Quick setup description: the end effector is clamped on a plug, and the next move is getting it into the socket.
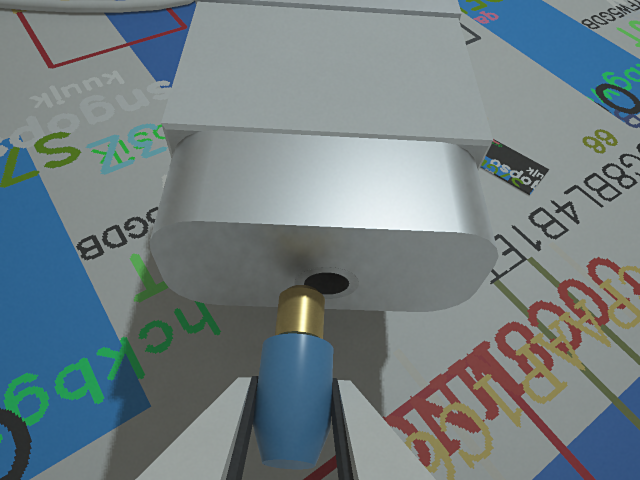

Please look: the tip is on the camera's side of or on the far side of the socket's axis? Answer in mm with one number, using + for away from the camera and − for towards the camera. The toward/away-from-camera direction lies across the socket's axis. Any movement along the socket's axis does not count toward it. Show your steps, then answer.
Tip at x=302, y=292, socket at x=326, y=283
Gap along the axis ≈ 3.8 mm
Pushed straight in, it lands at x=302, y=279
Its miss has a component of 4.3 px towards the camera
Scale that way ≈ 2.02 px/mm
Offset = 4.3 / 2.02 = 2.1 mm
Final answer: -2.1
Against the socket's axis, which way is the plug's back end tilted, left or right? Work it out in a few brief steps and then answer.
Tip at x=302, y=292
30 mm back along its center line: x=291, y=423
If it were straight, that would be at x=297, y=423
The difference has a component of 5.8 px left
At about 4.93 px/mm, that's 5.8 / 4.93 = 1.2 mm
Its back end leans asin(1.2 / 30) = 2° that way, so its tip points right
Final answer: left
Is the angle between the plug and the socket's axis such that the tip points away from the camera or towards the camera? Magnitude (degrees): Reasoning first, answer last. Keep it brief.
If it were straight, the plug would be seen about 62° from end-on
It's seen about 62° from end-on
Its back end leans 62 - 62 = 0°
Final answer: 0°
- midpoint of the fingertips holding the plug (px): x=294, y=388
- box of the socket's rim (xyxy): [304, 272, 349, 294]
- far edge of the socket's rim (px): x=326, y=294
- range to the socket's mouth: 11.5 cm
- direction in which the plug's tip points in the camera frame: [0.05, -0.82, 0.57]
